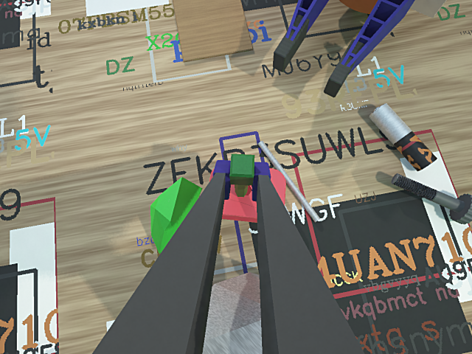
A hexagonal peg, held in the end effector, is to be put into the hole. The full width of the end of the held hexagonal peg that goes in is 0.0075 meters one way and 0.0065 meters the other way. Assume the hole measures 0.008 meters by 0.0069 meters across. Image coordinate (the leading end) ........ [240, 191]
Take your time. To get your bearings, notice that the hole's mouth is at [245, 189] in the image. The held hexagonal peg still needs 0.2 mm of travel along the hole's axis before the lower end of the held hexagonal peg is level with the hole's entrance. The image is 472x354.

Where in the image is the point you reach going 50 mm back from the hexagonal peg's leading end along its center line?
[242, 166]
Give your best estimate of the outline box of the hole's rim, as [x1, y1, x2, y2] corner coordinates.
[239, 184, 251, 195]
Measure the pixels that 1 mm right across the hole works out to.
1.6
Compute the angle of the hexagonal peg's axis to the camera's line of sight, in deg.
13°
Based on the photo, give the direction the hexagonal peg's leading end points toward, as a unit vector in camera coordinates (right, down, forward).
[0.00, 0.27, 0.96]
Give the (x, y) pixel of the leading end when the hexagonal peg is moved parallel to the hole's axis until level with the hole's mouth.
[240, 191]
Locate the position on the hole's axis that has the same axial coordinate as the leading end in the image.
[245, 189]
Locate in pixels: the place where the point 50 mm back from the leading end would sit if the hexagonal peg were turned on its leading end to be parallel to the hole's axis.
[242, 166]
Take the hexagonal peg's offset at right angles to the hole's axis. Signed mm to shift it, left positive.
-2.7 mm
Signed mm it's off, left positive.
2.7 mm
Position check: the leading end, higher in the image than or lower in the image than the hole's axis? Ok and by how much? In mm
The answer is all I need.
lower, 1.3 mm
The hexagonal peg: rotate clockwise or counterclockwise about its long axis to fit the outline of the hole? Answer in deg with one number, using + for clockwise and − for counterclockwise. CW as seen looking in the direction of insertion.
3
